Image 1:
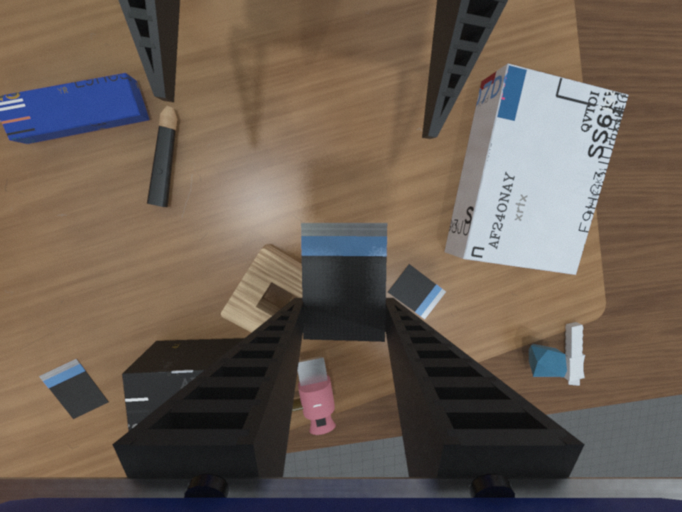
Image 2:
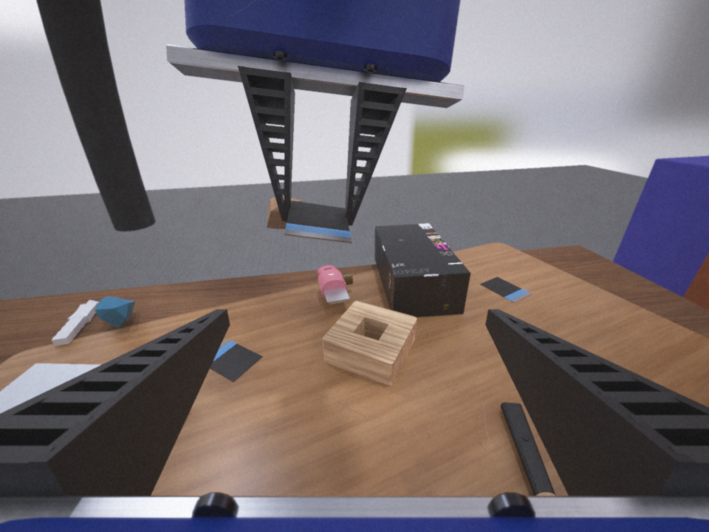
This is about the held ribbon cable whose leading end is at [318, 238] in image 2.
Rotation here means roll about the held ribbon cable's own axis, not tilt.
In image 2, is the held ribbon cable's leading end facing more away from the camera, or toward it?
Toward
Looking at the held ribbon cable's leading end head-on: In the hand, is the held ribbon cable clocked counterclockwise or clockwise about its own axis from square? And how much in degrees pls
Clockwise, 4.2 deg
